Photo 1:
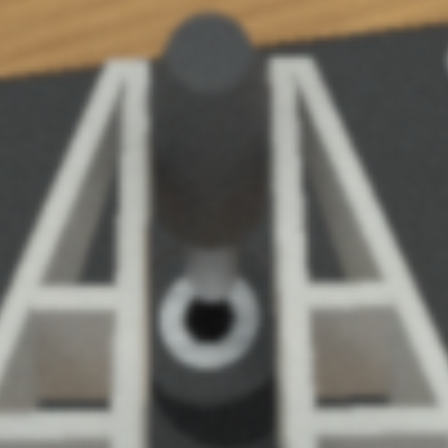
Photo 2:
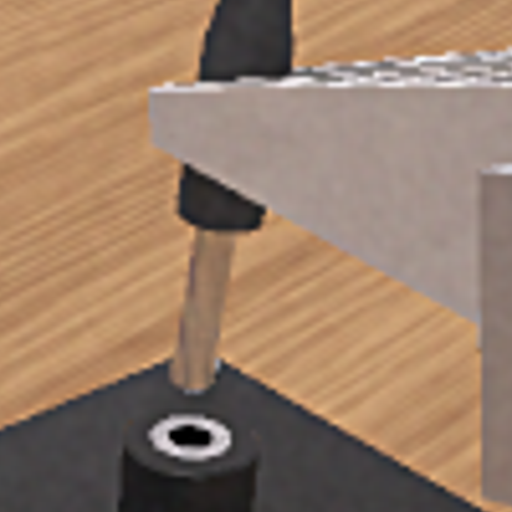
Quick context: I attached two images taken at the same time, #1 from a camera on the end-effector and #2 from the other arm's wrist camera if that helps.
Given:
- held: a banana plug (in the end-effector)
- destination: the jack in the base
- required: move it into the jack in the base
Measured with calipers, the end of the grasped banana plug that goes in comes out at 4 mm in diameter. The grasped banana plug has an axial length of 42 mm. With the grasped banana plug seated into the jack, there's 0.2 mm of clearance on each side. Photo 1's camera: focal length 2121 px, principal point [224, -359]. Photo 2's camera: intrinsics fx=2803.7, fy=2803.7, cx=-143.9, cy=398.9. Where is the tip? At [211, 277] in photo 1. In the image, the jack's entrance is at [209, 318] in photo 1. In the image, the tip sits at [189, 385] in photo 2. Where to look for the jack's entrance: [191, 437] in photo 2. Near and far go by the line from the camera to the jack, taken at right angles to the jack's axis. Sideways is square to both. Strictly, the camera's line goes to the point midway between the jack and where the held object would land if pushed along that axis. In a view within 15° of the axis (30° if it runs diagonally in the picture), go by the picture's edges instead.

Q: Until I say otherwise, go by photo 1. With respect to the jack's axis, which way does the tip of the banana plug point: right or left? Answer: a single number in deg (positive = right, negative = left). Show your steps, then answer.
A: Tip at [211, 277]
30 mm back along its center line: [210, 126]
If it were straight, that would be at [157, 127]
The difference has a component of 49.7 px right
At about 15.15 px/mm, that's 49.7 / 15.15 = 3.3 mm
Its top leans asin(3.3 / 30) = 6° that way, so its tip points left
So: -6
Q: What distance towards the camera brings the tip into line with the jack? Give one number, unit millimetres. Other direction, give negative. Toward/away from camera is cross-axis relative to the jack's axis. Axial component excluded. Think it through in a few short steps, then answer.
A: Photo 1: tip at [211, 277], jack at [209, 318]
Photo 2: tip at [189, 385], jack at [191, 437]
Let g be the gap along the axis, d the offset away from photo 1's camera, and s the offset to the right in photo 1
s ≈ 1.3 mm
In photo 1 it looks 2.7 mm out along the axis: 0.32 g + 0.95 d - 0.01 s = 2.7
In photo 2 it looks 5.0 mm out along the axis: 0.85 g + 0.25 d + 0.46 s = 5.0
Solving: g = 4.8 mm, d = 1.2 mm
So: 1.2
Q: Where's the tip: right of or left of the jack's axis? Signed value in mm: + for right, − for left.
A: 1.3
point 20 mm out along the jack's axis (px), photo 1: [175, 229]
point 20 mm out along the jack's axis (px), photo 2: [204, 255]
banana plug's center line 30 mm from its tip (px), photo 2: [239, 95]
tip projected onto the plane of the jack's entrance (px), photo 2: [186, 427]
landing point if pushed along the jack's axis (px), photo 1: [219, 297]
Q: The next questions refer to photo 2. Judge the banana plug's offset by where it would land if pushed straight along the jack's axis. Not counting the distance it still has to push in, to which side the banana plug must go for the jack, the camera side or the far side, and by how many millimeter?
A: To the camera side, 1.7 mm.
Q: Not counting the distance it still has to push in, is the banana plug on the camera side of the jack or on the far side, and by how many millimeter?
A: On the far side, 1.7 mm.
